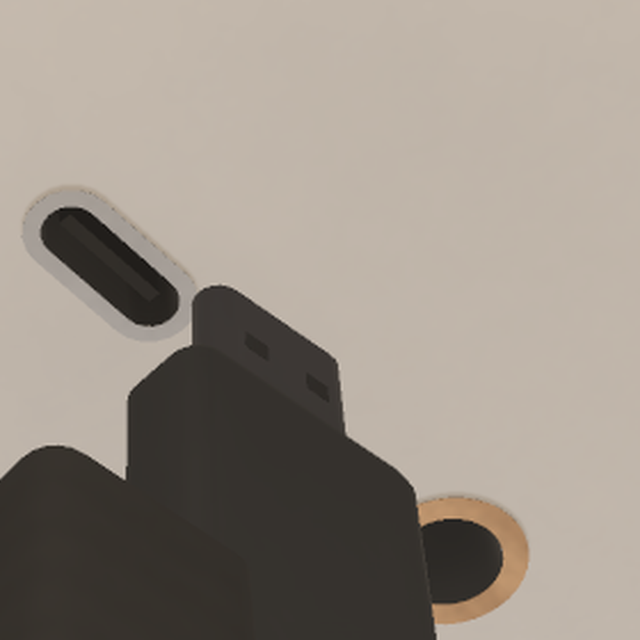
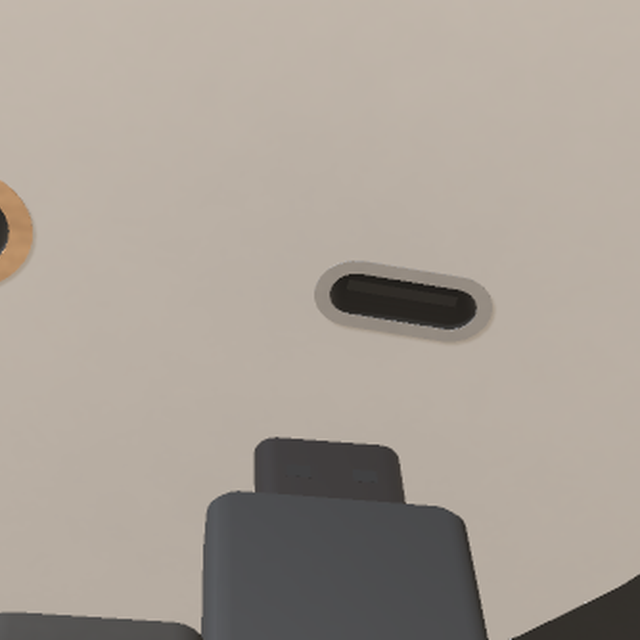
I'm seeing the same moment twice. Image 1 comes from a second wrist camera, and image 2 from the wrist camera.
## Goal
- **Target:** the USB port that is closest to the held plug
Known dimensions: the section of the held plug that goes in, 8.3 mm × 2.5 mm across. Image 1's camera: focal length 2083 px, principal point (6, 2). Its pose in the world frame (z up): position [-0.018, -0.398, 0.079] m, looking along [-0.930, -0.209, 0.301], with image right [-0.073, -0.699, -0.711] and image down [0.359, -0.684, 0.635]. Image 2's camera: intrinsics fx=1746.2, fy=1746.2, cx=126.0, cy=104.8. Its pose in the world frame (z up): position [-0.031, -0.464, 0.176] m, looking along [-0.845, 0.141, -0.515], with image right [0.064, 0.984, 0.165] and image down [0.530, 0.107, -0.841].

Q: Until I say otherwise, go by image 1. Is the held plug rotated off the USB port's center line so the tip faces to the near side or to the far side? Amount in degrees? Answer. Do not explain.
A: 5.3° to the near side
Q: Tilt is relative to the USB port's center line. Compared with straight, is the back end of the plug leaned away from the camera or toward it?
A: Away from the camera
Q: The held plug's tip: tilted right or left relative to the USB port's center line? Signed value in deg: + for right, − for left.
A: 4.6
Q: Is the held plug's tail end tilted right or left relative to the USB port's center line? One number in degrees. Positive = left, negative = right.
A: 4.6
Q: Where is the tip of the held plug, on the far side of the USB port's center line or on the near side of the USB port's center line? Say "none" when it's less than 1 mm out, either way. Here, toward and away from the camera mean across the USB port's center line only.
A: none
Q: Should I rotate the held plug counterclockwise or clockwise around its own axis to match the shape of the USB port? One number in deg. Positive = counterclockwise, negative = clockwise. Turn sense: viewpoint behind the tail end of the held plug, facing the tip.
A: -6.7
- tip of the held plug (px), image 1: (265, 334)
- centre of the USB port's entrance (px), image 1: (110, 267)
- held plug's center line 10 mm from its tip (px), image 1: (275, 489)
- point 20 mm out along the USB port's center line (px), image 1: (134, 529)
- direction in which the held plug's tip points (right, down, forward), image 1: [0.06, -0.52, 0.85]
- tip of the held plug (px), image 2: (326, 456)
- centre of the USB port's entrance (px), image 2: (403, 301)
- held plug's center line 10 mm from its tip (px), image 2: (336, 570)
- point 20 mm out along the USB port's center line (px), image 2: (439, 548)
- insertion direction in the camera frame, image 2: [0.05, -0.52, 0.86]
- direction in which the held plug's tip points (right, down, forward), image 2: [0.05, -0.41, 0.91]
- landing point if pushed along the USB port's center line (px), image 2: (319, 366)
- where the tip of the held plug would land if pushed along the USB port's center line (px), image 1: (246, 242)
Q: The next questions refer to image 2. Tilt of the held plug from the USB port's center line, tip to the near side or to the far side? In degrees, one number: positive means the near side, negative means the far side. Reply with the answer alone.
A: -7.0
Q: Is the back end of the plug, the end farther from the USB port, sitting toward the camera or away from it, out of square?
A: Toward the camera
